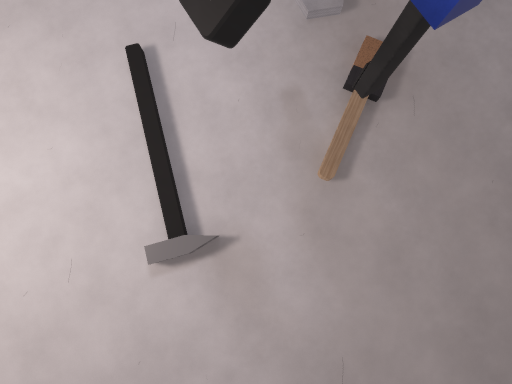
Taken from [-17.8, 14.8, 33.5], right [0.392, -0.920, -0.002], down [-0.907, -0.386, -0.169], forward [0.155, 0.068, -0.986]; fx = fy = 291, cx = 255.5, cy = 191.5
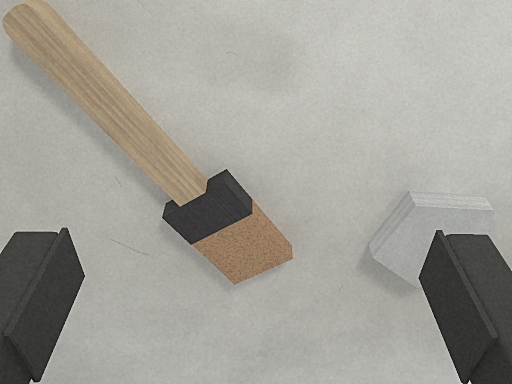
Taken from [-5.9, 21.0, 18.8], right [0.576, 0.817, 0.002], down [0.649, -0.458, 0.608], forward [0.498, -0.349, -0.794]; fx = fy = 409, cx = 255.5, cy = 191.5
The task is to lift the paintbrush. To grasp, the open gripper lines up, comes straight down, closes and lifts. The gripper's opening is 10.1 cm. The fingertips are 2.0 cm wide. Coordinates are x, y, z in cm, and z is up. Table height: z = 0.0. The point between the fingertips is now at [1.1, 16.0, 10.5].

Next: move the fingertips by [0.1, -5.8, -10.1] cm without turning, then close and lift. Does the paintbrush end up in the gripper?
Yes

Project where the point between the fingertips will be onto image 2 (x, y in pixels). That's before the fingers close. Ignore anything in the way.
[165, 162]

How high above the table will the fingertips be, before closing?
0.4 cm

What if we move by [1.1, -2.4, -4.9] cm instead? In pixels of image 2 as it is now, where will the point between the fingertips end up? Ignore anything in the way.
[221, 205]

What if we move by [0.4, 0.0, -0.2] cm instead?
[259, 255]
